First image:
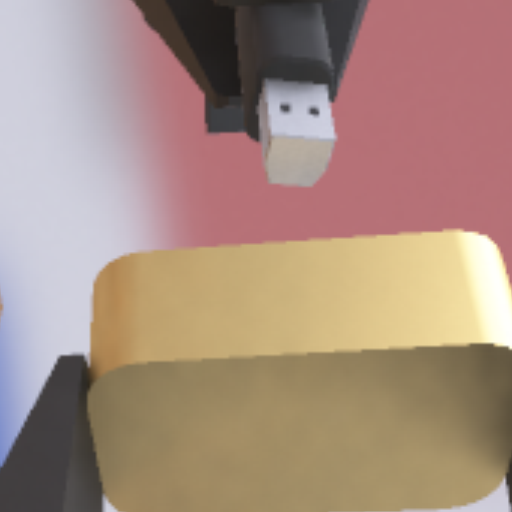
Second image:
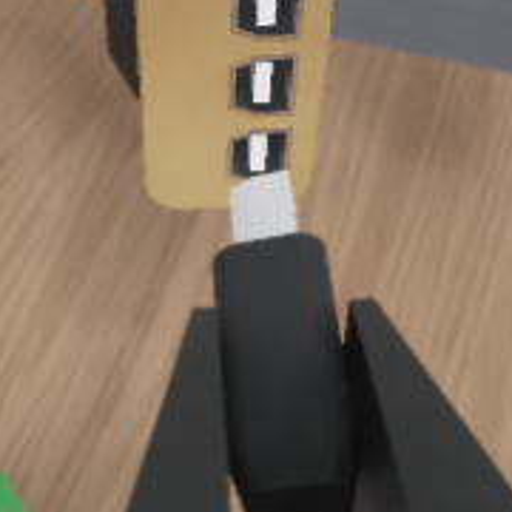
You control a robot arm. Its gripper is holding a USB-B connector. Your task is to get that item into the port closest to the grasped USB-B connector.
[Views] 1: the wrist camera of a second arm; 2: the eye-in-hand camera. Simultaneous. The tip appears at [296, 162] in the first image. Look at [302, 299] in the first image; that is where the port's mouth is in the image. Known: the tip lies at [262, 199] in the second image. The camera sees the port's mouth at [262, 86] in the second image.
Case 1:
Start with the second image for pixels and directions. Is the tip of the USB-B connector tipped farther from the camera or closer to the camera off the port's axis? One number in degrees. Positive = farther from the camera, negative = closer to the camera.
0
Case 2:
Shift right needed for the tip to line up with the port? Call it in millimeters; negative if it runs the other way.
2
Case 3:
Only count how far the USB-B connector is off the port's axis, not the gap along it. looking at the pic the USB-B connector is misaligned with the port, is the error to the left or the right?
to the left
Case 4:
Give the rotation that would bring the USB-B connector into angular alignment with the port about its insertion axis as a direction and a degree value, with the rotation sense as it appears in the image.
clockwise 12 deg
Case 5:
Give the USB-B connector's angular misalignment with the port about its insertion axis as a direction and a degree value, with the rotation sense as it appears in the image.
anticlockwise 12 deg
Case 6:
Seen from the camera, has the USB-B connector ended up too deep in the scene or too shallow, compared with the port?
Too shallow
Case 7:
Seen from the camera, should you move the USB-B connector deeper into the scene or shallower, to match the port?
Deeper
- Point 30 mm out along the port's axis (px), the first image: [282, 131]
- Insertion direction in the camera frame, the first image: [-0.02, 0.79, -0.61]
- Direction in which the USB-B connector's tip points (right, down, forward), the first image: [-0.02, 0.79, -0.61]
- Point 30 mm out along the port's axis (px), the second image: [281, 228]
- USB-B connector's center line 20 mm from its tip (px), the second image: [276, 316]
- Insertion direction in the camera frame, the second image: [0.02, -0.78, 0.63]
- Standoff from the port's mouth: 26 mm
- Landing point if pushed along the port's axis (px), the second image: [248, 77]
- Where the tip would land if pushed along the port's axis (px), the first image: [316, 312]
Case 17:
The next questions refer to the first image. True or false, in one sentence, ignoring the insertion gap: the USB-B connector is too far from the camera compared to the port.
True, it is too far from the camera.
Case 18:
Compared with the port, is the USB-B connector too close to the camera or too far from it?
Too far
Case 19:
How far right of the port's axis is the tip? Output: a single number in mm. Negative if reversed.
1
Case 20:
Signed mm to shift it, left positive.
1 mm
